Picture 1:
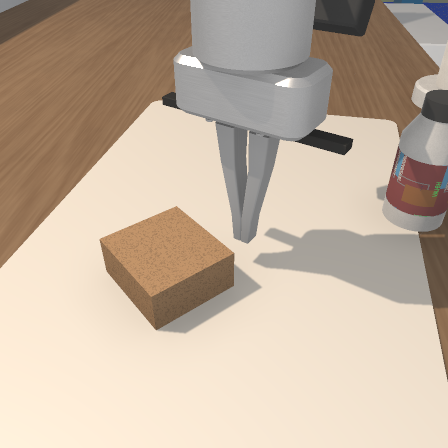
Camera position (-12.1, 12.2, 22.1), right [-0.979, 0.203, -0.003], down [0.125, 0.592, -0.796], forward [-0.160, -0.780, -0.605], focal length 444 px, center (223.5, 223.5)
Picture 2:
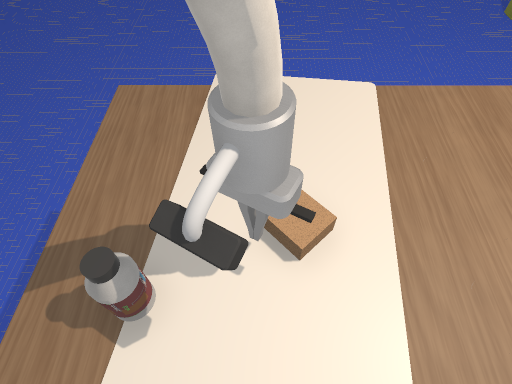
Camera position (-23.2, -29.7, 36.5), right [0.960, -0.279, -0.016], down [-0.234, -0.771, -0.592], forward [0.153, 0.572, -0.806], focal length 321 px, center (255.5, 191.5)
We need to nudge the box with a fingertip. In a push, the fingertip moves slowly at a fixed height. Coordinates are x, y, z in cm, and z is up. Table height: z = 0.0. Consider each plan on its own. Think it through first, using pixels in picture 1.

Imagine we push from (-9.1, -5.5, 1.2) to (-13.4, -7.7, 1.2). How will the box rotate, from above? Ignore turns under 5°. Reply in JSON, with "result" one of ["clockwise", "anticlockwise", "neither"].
Center of mass: (167, 262)
Path: (112, 335) to (180, 297)
Looking along the push, its line passes 3.1 cm right of the center of mass.
Pushing on the right turns it counterclockwise.
Answer: {"result": "anticlockwise"}

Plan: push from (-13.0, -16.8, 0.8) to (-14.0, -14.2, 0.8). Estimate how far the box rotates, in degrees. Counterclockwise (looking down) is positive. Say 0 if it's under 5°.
Center of mass: (167, 262)
Path: (162, 219) to (178, 238)
Looking along the push, its line passes 2.2 cm left of the center of mass.
Pushing on the left turns it clockwise.
Answer: -13

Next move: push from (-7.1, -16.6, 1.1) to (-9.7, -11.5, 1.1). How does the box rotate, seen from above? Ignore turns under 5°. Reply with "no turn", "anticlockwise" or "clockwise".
Center of mass: (167, 262)
Path: (86, 227) to (121, 266)
Looking along the push, its line passes 2.5 cm right of the center of mass.
Pushing on the right turns it counterclockwise.
Answer: anticlockwise

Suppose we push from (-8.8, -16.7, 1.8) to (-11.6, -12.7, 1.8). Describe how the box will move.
Center of mass: (167, 262)
Path: (106, 217) to (146, 244)
The line of the push goes through the center of mass.
That leaves almost no lever to turn it.
Answer: It slides along with almost no turn.
